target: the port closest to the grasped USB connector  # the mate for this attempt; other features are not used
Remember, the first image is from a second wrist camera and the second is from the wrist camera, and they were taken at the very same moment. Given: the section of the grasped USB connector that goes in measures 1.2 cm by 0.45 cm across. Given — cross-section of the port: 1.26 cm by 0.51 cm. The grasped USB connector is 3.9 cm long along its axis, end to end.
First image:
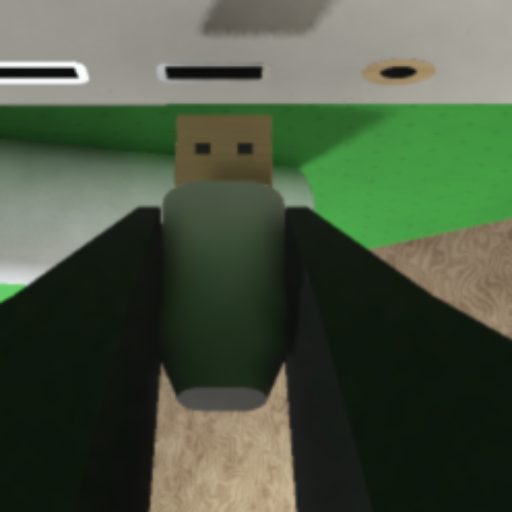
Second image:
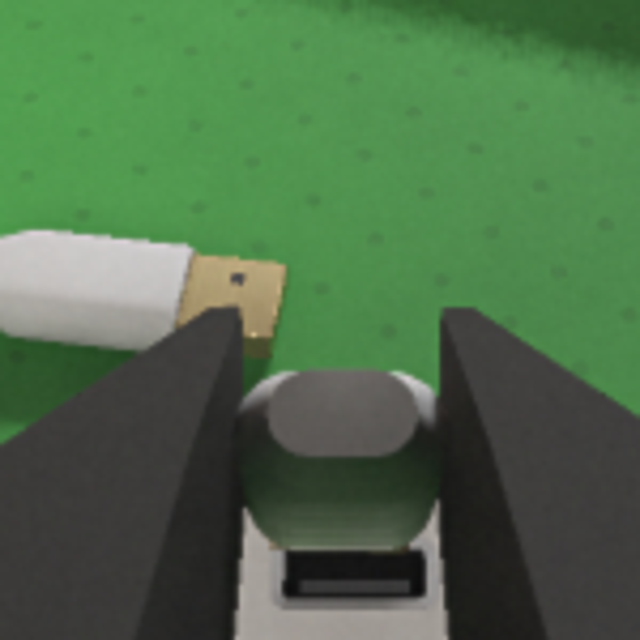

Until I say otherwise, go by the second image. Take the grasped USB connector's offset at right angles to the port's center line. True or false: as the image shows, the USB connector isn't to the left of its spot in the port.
False
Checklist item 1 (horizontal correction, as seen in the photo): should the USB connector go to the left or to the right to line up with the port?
Right
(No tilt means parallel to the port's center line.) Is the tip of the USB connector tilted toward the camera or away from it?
away
